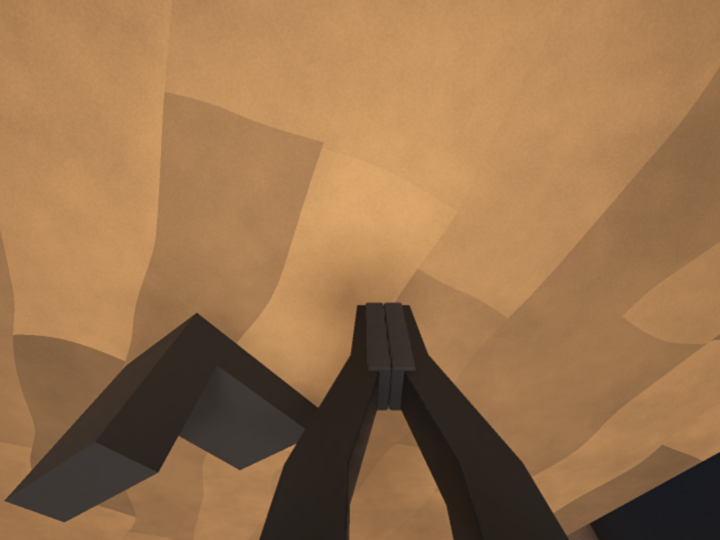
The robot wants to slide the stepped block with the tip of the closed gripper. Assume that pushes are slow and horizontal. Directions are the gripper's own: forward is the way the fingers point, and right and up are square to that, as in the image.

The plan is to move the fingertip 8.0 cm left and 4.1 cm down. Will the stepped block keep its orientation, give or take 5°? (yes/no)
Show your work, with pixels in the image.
The push goes from [382, 321] to [215, 387].
In the image, it goes mostly left.
The center of mass is at [189, 408]. Projected to the push's height, it's at [196, 396].
The push's line passes through the center of mass.
Pushing left, through the center of mass, slides it with almost no turn.
Answer: yes
